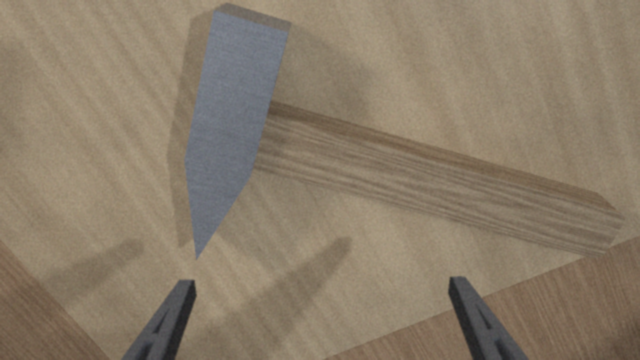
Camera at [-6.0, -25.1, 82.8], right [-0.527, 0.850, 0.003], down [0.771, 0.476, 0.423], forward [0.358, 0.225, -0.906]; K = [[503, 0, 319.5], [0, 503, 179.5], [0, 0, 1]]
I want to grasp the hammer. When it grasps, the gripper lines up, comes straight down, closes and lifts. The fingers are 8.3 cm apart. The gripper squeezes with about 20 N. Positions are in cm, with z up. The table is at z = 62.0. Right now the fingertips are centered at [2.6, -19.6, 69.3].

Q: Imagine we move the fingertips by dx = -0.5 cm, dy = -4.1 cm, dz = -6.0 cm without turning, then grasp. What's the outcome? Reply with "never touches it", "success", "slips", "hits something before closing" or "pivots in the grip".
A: hits something before closing
